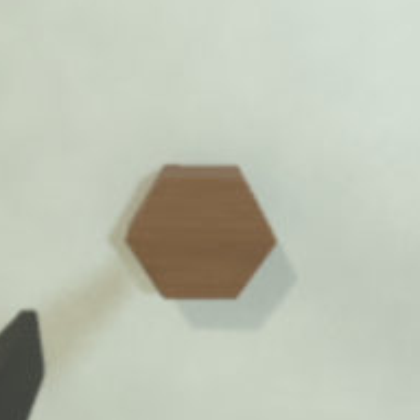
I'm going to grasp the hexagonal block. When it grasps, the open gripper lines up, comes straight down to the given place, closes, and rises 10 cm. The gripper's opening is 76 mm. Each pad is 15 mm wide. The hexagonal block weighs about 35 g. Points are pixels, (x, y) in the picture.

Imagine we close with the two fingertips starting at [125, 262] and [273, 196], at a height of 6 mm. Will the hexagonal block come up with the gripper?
Yes
